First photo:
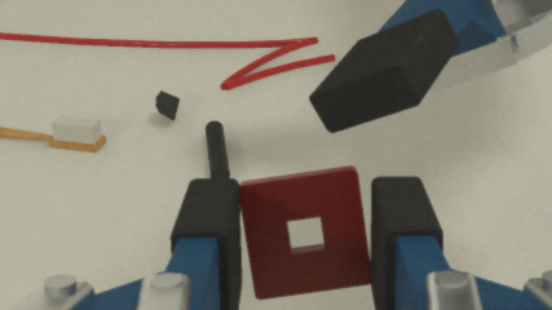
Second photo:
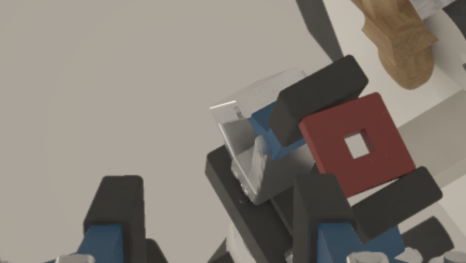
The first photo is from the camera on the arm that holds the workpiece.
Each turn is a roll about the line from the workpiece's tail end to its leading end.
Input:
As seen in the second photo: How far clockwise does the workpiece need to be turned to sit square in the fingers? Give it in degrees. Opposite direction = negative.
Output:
-7.7
